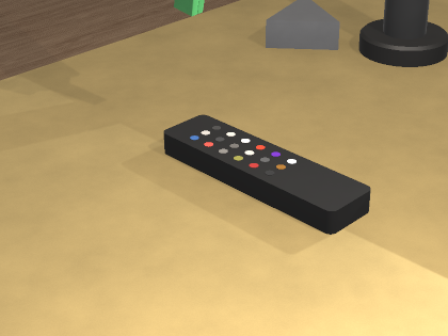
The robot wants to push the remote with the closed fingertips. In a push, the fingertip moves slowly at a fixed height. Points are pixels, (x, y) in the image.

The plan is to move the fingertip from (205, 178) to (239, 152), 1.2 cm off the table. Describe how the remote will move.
It slides, and turns clockwise by about 20° (seen from above).

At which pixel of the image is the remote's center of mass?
(261, 169)
